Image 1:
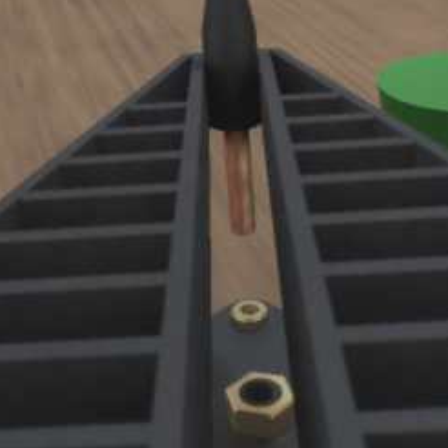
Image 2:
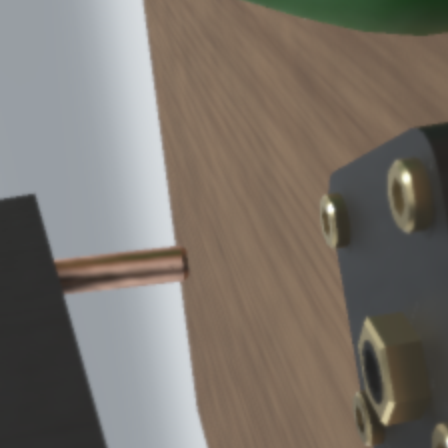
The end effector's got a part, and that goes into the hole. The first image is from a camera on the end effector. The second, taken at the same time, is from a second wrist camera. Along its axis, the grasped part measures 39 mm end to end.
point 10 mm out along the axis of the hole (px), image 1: (256, 333)
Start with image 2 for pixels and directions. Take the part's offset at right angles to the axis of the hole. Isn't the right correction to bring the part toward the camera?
Yes
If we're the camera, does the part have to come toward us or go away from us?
toward us
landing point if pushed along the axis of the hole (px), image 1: (248, 308)
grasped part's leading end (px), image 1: (243, 231)
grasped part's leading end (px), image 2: (188, 262)
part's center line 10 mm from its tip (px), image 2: (98, 272)
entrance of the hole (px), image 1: (260, 392)
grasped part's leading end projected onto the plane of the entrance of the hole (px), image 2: (315, 241)
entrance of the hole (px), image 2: (372, 372)
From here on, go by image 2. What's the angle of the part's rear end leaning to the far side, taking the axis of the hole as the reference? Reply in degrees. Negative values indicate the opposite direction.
4.2
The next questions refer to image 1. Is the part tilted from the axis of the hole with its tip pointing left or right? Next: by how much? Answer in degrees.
0.6 deg right
